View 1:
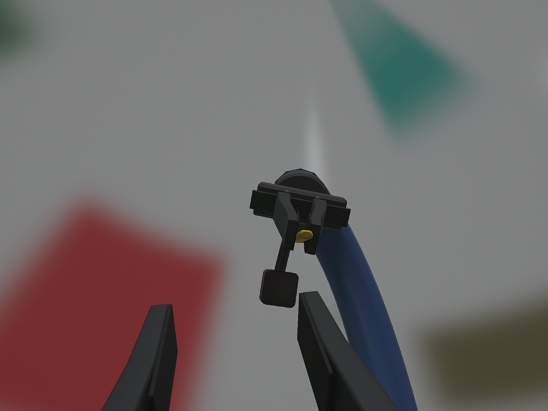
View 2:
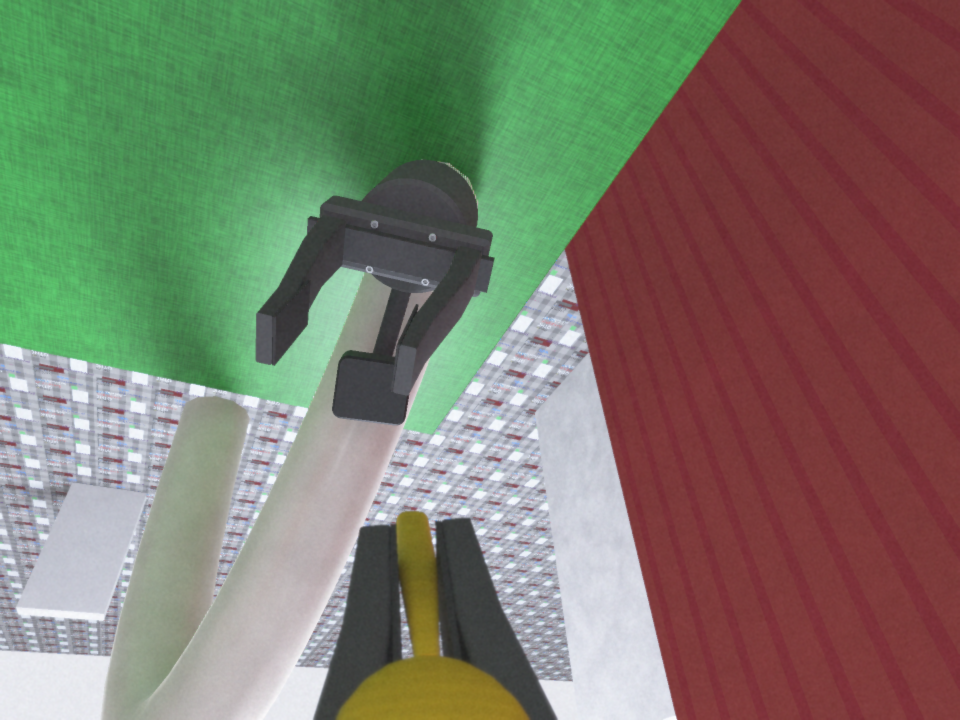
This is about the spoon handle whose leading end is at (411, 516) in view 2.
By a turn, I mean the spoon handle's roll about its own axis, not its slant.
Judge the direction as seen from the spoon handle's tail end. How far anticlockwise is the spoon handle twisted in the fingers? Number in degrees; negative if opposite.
-6

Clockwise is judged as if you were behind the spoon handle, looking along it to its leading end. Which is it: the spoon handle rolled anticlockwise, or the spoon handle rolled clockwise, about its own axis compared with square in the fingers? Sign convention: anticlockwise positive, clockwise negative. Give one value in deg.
-6

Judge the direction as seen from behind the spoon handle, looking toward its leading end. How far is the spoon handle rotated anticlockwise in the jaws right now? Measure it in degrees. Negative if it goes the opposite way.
-6
